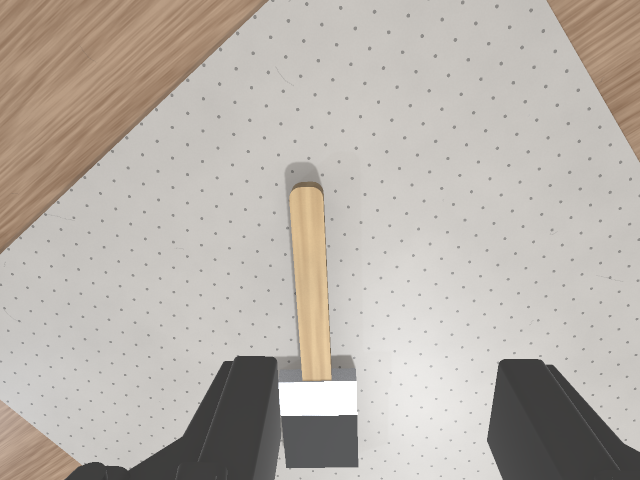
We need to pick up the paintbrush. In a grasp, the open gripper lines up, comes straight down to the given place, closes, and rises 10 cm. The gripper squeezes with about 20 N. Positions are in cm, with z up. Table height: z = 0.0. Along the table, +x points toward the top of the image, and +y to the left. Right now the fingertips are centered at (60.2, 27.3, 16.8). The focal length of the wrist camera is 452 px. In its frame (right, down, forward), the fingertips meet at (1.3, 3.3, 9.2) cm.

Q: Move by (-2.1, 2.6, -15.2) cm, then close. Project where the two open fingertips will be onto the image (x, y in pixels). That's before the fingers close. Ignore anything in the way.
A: (265, 237) and (345, 238)

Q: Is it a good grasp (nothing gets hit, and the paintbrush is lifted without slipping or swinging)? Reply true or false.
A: false
